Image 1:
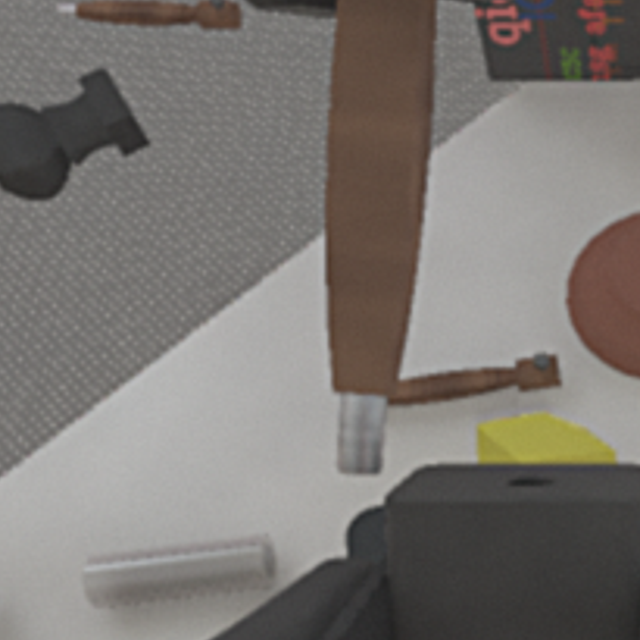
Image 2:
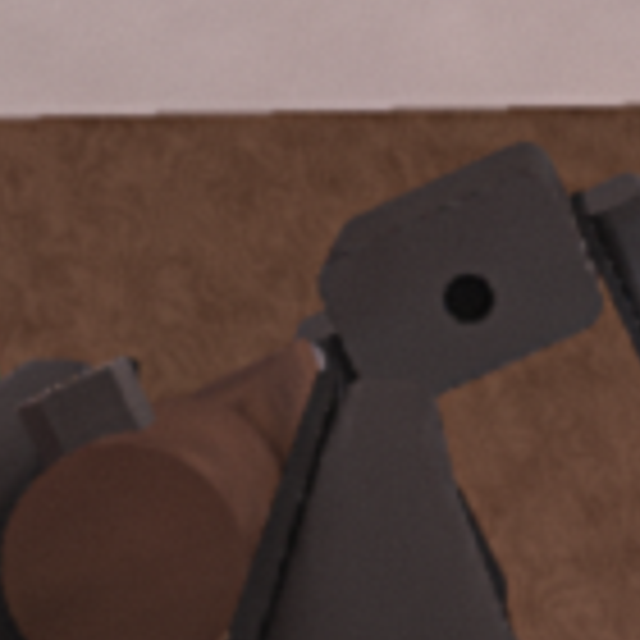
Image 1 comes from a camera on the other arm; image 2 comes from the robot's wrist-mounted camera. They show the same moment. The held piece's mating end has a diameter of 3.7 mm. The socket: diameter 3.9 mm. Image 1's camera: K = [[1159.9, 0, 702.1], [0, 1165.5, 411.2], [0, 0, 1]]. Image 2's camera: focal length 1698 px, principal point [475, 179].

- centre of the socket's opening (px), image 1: [529, 480]
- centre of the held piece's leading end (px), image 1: [359, 473]
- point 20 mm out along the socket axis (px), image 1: [523, 226]
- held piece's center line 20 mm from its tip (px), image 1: [375, 224]
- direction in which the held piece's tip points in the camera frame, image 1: [-0.07, 1.00, 0.02]
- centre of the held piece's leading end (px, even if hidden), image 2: [304, 363]
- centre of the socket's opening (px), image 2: [468, 298]
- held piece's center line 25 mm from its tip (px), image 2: [258, 414]
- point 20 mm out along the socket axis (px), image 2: [460, 371]
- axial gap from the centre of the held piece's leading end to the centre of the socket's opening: 0.4 mm
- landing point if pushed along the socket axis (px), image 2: [304, 361]
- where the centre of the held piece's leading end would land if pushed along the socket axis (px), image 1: [359, 478]
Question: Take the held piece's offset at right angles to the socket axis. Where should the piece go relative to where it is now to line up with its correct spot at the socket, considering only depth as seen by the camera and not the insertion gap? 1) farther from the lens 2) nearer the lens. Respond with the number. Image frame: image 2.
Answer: 2
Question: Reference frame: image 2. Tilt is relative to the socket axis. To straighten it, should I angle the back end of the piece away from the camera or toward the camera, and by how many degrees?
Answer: Away from the camera, 8 degrees
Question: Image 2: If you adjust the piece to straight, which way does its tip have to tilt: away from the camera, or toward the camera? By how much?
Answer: Toward the camera, 8 degrees
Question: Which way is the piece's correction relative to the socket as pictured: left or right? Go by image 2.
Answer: Right
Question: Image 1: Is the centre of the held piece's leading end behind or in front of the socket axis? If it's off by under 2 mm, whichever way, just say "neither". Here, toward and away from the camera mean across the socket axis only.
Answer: behind
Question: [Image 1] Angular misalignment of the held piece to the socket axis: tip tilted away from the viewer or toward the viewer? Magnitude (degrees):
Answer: 7° toward
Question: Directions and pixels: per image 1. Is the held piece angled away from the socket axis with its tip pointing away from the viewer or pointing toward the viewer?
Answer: toward
